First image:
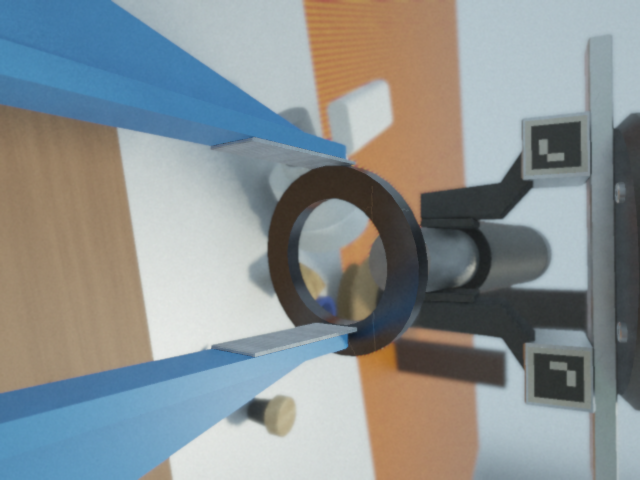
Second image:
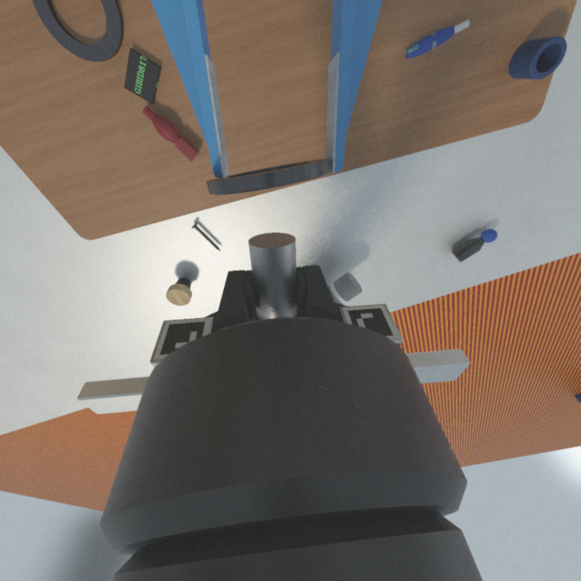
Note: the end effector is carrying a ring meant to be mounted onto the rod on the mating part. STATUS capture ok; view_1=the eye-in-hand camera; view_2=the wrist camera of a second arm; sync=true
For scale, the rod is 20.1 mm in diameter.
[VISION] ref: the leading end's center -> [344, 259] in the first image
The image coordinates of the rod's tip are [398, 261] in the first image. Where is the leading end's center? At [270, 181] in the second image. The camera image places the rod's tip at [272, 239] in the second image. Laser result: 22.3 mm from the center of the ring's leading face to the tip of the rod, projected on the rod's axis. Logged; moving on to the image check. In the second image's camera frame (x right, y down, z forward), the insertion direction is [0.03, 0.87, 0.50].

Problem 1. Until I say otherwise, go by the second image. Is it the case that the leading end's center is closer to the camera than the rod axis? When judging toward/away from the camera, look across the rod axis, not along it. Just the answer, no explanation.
No
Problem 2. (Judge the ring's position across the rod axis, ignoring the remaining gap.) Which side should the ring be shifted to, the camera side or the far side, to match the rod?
The camera side, 3.1 mm.
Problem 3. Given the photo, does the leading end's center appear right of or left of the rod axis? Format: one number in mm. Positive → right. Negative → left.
0.9
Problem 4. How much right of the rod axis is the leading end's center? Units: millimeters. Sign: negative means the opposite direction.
0.9
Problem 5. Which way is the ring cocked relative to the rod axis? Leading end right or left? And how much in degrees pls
7° right
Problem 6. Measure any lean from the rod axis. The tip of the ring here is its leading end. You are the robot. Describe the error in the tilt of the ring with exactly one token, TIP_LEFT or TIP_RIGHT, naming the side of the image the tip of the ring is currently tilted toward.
TIP_RIGHT
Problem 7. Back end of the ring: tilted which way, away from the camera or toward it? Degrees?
Away from the camera, 3°
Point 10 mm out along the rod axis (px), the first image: [379, 262]
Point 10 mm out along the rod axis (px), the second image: [270, 215]
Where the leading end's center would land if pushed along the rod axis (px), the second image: [274, 237]
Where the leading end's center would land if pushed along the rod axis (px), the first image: [388, 257]
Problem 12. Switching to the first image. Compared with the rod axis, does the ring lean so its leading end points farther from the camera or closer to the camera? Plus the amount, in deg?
3° closer
